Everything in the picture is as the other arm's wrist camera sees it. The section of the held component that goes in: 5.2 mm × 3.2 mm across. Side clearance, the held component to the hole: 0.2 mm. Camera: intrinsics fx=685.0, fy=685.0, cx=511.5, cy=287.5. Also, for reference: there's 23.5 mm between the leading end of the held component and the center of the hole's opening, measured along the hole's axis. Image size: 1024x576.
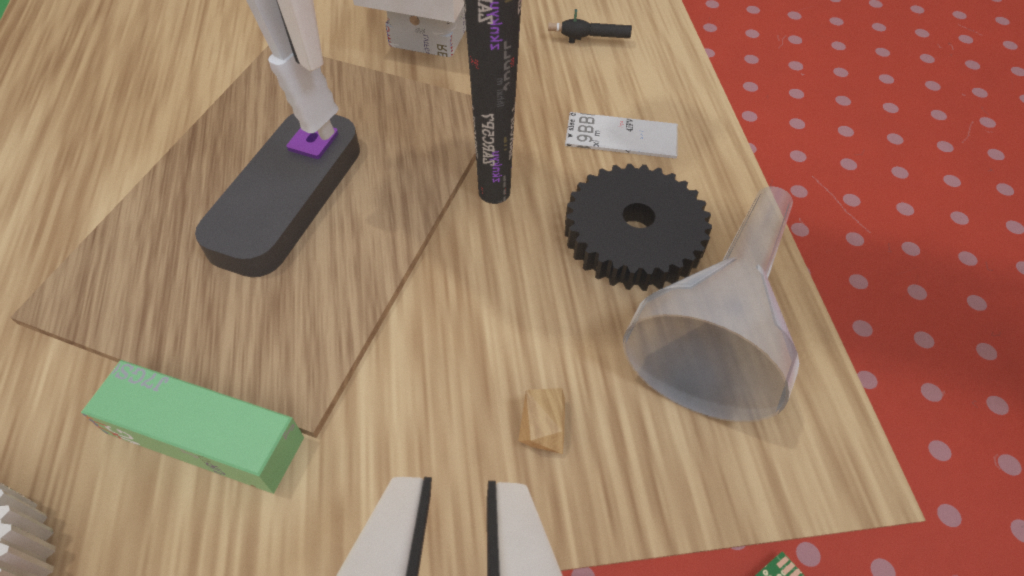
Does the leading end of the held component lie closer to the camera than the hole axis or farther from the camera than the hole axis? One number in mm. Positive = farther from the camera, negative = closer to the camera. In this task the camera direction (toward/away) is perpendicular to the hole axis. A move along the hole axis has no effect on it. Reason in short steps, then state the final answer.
Tip at (327, 134), hole at (312, 137)
Gap along the axis ≈ 23.5 mm
Pushed straight in, it lands at (341, 185)
Its miss has a component of 52.9 px closer to the camera
Scale that way ≈ 1.93 px/mm
Offset = 52.9 / 1.93 = 27.4 mm
Answer: -27.4
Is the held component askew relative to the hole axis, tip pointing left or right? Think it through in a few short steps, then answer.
Tip at (327, 134)
30 mm back along its center line: (292, 60)
If it were straight, that would be at (306, 56)
The difference has a component of 14.1 px left
At about 3.56 px/mm, that's 14.1 / 3.56 = 4.0 mm
Its top leans asin(4.0 / 30) = 8° that way, so its tip points right
Answer: Right
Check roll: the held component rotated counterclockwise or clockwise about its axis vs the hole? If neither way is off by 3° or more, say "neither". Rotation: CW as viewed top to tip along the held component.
Clockwise
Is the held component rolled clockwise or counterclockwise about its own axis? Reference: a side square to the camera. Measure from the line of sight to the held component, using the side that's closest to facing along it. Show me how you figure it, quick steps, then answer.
Across its tip, its midline runs from (322, 139) to (332, 129)
Square to the camera, that would run from (320, 137) to (335, 131)
So it's rolled about 29° counterclockwise
Answer: Counterclockwise
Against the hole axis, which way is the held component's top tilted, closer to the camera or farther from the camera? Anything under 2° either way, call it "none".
none
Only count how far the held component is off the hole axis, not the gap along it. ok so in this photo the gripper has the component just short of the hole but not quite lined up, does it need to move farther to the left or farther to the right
farther to the left
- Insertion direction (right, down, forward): [-0.01, 0.57, 0.82]
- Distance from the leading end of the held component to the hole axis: 27.9 mm
